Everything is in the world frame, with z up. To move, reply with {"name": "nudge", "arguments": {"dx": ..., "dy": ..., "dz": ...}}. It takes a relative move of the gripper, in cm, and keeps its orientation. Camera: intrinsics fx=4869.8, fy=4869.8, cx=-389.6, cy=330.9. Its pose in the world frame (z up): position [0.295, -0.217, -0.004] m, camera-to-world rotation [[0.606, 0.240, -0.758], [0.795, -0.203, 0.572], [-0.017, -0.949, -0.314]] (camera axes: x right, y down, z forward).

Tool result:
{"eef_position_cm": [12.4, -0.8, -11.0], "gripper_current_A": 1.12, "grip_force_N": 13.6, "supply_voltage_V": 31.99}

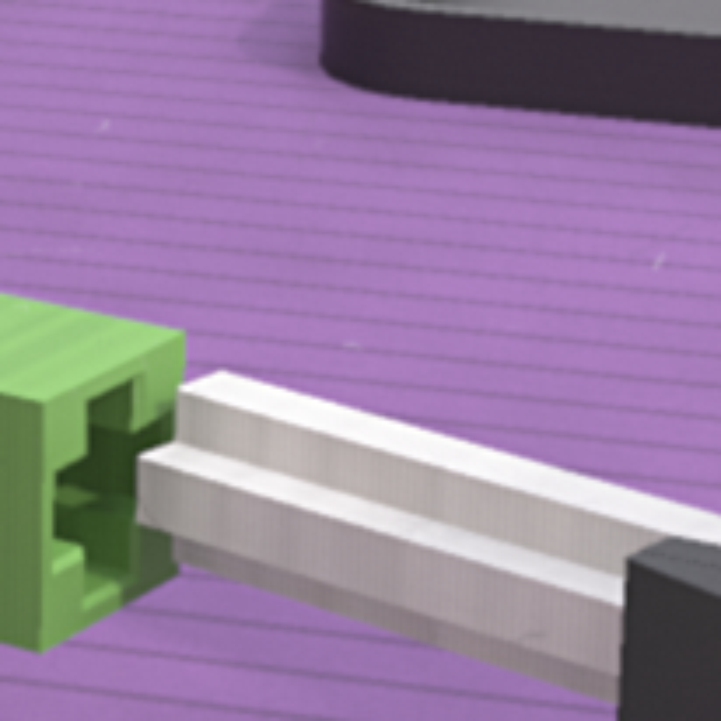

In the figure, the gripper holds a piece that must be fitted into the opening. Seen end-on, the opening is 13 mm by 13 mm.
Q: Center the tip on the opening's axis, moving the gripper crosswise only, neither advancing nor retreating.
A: {"name": "nudge", "arguments": {"dx": 0.2, "dy": -0.7, "dz": 0.0}}

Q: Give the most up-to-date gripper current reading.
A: 1.12 A
